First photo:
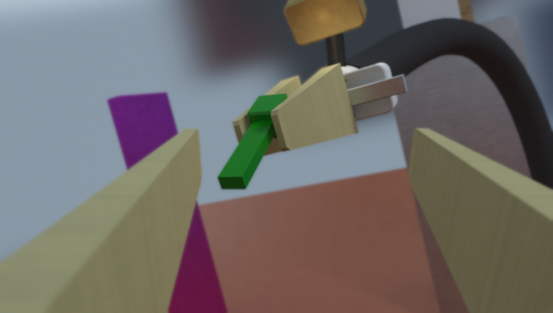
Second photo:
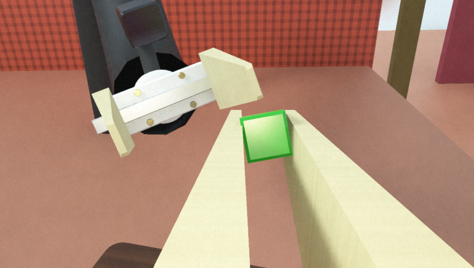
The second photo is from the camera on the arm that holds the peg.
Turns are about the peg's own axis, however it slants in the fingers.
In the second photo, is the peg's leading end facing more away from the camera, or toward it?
Away
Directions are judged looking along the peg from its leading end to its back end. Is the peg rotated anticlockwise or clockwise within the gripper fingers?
Clockwise
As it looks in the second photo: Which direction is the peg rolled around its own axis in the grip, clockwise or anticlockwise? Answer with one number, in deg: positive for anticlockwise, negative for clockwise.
10.5
